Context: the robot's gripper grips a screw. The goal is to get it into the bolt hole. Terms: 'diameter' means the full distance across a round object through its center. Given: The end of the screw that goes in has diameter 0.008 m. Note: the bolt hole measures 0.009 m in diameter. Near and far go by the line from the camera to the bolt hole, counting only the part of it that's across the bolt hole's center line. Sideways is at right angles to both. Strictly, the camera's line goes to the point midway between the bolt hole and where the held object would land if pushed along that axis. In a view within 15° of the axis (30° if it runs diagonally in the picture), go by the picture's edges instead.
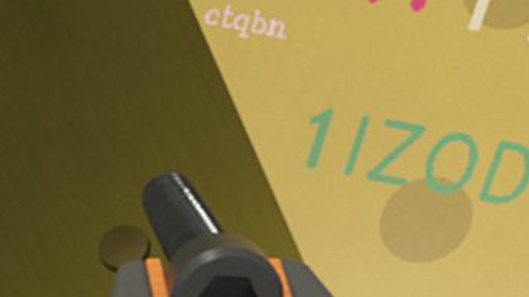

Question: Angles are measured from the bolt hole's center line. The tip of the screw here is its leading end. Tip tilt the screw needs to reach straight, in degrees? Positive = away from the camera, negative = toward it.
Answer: -3.0°
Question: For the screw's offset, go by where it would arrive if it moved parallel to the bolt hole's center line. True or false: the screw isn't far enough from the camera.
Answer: True
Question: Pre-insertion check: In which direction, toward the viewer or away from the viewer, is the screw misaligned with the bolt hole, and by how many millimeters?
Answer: Toward the viewer, 13.8 mm
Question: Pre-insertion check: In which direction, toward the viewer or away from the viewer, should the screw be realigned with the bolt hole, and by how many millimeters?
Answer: Away from the viewer, 13.8 mm
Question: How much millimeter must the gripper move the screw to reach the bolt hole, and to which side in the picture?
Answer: 9.7 mm to the left
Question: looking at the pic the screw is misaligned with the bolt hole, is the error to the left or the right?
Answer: to the right
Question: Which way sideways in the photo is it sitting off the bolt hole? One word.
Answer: right
